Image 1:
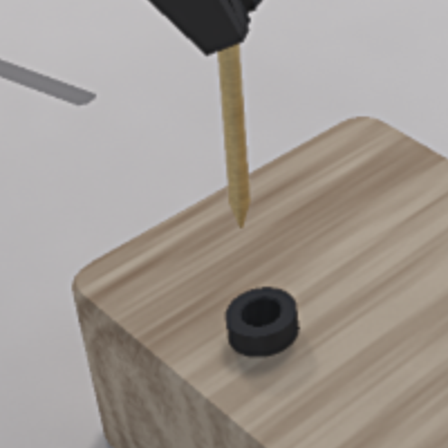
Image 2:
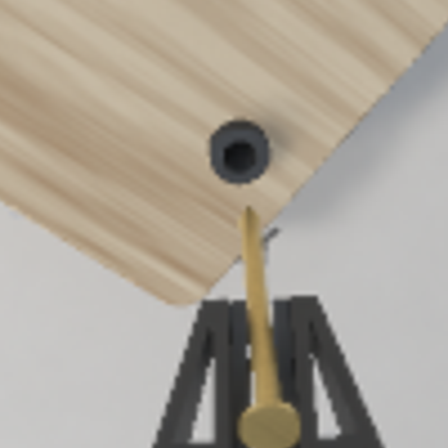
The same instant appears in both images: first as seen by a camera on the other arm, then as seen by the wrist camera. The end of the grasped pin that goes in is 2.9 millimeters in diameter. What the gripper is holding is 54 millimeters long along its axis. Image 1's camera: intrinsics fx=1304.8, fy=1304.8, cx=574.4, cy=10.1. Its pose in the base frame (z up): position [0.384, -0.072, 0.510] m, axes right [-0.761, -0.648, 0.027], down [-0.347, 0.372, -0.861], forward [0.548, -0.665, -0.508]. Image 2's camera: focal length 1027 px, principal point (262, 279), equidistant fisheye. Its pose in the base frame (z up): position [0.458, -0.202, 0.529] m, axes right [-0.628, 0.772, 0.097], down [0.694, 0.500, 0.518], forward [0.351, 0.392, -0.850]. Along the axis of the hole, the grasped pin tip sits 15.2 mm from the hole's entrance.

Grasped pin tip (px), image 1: (241, 227)
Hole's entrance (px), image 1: (261, 311)
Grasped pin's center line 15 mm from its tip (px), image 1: (234, 134)
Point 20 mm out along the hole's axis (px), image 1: (246, 199)
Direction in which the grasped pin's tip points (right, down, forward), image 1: [-0.06, 0.88, 0.47]
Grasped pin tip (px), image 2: (248, 207)
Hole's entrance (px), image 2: (240, 157)
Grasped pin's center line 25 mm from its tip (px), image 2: (256, 291)
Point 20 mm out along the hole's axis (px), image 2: (251, 214)
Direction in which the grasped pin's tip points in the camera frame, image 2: [-0.05, -0.49, 0.87]
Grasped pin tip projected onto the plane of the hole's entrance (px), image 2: (240, 164)
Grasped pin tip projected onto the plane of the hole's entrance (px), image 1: (252, 311)
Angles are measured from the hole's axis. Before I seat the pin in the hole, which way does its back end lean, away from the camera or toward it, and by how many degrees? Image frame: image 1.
Away from the camera, by 2 degrees.
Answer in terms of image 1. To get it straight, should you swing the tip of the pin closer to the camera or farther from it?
farther
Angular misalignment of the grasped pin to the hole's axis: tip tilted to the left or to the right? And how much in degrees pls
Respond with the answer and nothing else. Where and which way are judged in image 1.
Left, 3 degrees
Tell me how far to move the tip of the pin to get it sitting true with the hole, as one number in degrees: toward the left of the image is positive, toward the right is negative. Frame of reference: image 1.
-3°
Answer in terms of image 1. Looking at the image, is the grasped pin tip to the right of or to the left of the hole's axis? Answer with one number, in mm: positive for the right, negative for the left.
-1
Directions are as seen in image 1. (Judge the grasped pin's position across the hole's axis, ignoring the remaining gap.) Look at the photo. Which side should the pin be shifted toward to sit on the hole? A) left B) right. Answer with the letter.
B
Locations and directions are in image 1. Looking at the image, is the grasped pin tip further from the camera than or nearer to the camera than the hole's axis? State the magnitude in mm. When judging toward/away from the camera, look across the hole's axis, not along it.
0 mm
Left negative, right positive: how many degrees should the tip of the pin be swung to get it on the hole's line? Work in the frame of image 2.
-2°
